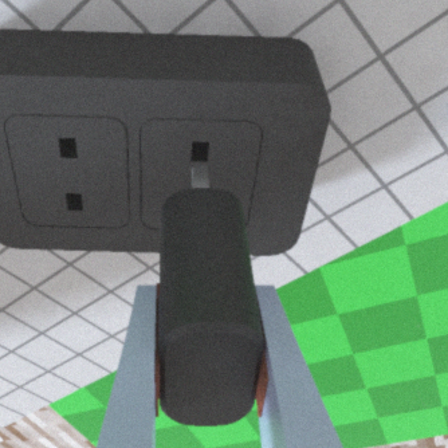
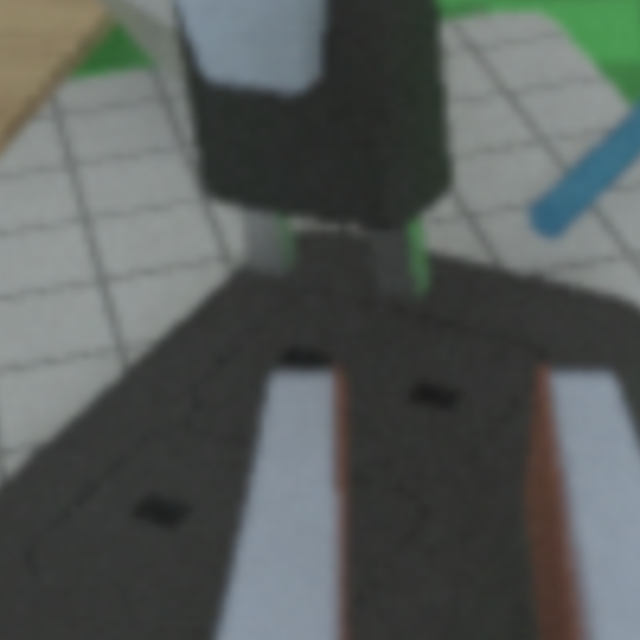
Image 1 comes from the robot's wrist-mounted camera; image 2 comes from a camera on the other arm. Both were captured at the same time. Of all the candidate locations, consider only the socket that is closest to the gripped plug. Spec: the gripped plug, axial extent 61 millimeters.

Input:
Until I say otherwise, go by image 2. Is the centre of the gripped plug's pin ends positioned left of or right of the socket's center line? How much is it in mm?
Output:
3.9 mm left
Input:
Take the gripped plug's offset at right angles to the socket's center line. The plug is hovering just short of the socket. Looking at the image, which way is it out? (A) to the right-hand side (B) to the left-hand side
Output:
B
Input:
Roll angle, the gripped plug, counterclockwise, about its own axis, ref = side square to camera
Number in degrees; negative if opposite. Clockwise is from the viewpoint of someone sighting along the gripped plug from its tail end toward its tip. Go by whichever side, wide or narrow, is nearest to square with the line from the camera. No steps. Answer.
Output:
-31.6
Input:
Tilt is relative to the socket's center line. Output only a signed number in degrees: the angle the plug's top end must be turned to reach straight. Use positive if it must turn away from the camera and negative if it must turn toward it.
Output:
-2.6
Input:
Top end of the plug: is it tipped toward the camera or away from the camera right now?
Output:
away
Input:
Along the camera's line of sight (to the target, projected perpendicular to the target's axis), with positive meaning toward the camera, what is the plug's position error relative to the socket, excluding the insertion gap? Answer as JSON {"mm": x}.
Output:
{"mm": -1.8}
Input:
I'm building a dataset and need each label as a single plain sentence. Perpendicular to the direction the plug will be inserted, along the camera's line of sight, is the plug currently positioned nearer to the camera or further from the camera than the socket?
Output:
It is positioned further from the camera.
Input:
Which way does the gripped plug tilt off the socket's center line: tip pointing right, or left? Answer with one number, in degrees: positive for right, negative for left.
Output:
+2.5
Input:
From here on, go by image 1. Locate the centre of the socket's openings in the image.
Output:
(197, 179)
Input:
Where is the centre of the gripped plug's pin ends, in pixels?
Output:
(198, 204)
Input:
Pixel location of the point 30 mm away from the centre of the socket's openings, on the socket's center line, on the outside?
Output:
(199, 248)
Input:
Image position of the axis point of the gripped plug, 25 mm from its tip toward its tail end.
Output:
(201, 265)
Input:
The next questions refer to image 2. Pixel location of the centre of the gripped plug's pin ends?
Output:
(337, 279)
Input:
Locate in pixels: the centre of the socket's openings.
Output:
(369, 377)
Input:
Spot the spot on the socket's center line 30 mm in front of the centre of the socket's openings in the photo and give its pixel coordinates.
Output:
(359, 205)
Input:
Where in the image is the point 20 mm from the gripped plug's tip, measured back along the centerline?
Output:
(322, 158)
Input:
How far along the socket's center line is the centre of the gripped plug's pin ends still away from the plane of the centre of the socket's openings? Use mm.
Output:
16.6 mm
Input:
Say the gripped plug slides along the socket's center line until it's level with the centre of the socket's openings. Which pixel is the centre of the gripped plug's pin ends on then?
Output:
(343, 372)
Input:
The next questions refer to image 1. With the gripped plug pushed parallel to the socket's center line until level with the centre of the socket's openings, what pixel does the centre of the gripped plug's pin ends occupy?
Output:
(197, 169)
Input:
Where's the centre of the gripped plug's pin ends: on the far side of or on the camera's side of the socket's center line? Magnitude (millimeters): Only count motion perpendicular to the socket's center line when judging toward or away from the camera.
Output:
4.3 mm to the camera's side
